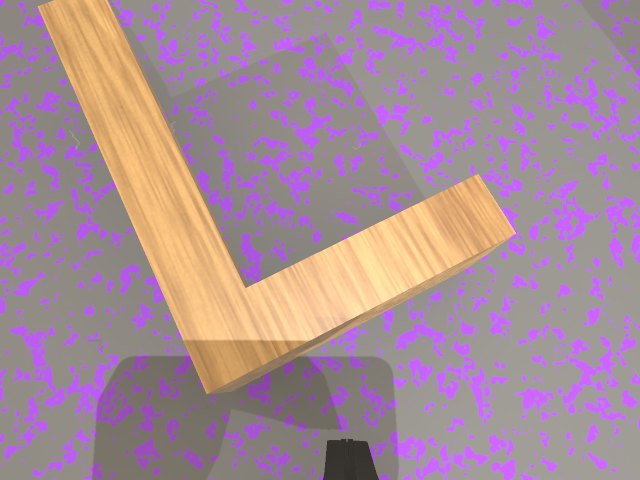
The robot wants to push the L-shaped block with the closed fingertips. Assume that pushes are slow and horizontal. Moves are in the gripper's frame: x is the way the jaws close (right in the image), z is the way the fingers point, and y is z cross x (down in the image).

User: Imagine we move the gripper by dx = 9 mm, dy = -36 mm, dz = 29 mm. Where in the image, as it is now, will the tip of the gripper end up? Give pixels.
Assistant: (381, 264)

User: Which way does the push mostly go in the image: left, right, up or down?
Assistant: up

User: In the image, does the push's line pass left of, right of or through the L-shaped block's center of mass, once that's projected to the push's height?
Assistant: Right of it

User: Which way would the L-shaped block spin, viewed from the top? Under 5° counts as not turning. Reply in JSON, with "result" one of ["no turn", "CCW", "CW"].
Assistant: {"result": "CCW"}
